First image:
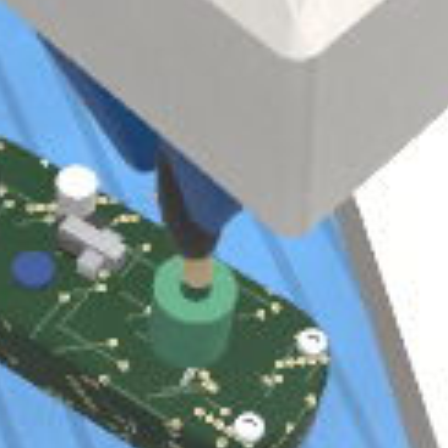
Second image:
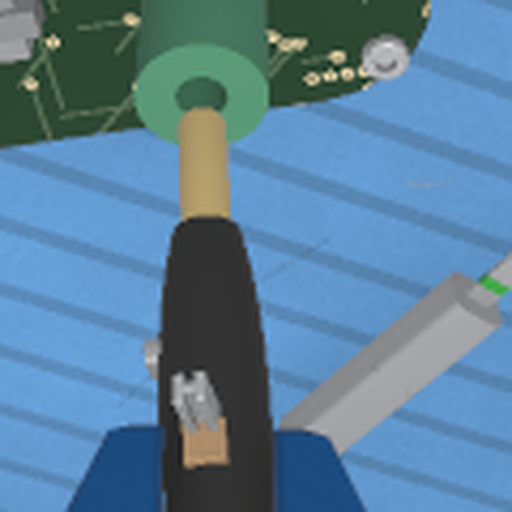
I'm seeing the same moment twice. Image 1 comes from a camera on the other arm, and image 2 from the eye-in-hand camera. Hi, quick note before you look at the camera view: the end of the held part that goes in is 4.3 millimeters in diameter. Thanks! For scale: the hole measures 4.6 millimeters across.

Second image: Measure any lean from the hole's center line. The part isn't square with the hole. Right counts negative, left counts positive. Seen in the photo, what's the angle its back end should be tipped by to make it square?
3.1°

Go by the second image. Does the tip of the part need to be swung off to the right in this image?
Yes.

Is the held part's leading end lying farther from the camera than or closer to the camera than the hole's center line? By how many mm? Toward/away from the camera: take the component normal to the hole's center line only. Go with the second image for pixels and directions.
0 mm

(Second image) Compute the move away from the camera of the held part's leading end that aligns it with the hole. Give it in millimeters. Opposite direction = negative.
0

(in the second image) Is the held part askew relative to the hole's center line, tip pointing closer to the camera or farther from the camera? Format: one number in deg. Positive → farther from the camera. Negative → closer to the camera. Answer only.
-12.4

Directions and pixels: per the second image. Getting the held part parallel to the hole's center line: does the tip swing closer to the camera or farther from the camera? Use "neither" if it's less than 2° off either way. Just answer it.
Farther
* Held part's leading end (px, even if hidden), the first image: [197, 275]
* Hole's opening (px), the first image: [195, 287]
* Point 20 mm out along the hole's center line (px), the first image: [208, 205]
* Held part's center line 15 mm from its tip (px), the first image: [194, 231]
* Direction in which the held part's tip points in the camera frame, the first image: [0.14, 0.35, 0.93]
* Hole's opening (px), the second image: [201, 97]
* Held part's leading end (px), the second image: [201, 120]
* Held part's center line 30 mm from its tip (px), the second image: [215, 435]
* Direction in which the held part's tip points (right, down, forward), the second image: [-0.01, -0.75, 0.66]
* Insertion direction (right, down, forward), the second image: [0.04, -0.59, 0.81]
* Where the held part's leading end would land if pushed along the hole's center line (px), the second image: [202, 97]
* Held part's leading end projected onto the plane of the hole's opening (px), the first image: [195, 287]

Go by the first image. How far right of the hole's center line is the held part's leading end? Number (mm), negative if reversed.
0
